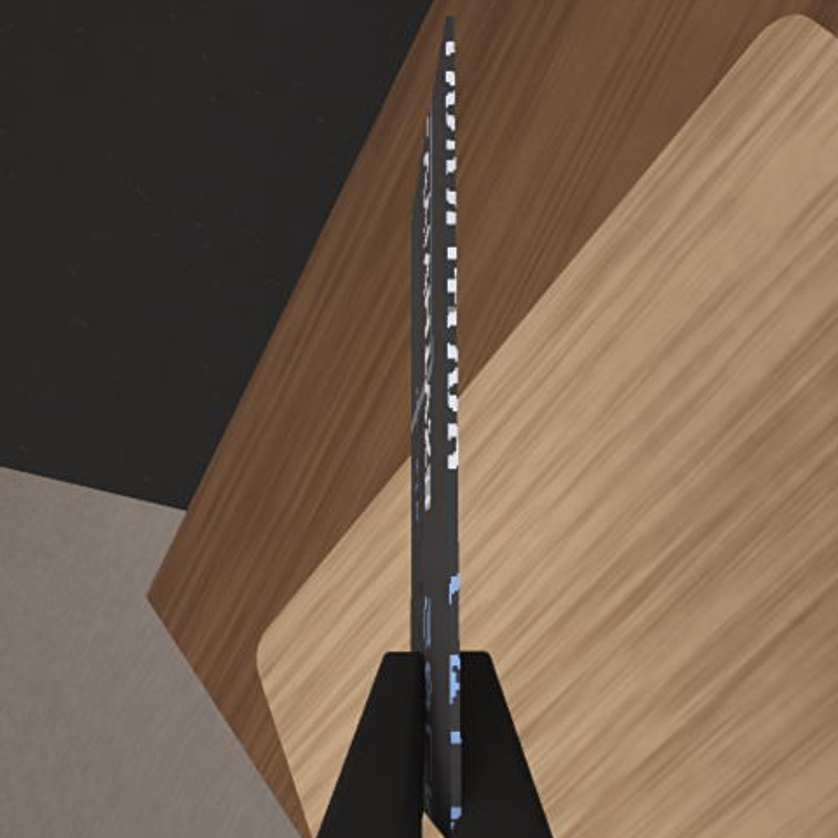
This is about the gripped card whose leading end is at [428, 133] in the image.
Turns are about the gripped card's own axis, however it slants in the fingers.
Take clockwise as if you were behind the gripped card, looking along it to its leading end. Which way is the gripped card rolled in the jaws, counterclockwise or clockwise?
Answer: clockwise
